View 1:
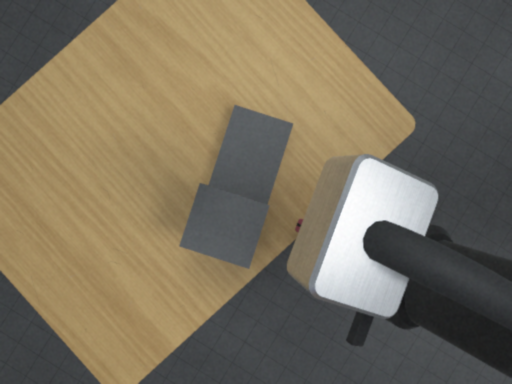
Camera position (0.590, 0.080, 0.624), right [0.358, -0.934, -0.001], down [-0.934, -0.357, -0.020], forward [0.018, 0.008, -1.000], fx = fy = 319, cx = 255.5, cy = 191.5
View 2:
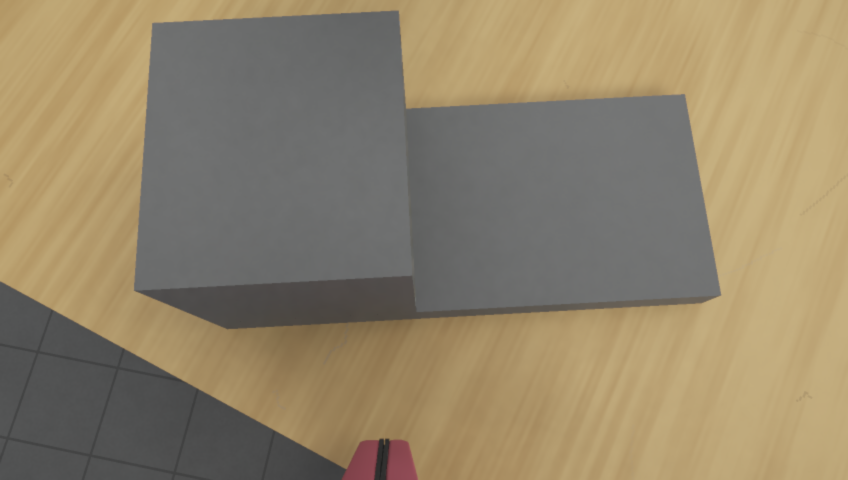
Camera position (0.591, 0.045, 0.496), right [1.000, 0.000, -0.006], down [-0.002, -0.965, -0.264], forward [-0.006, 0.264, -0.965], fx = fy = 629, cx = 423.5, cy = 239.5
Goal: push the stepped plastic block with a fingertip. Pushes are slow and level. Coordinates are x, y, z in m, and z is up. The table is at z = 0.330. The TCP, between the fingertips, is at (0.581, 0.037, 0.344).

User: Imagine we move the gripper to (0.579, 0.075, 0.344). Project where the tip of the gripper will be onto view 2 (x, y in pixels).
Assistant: (376, 285)

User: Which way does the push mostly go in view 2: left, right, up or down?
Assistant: up

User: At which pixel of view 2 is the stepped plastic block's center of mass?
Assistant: (369, 194)

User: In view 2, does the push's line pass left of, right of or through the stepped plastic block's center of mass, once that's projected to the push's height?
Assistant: Through it

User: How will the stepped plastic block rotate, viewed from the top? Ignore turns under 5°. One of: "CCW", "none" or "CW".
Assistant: none

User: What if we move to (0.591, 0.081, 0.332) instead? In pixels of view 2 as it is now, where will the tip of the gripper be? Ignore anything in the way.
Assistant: (426, 271)
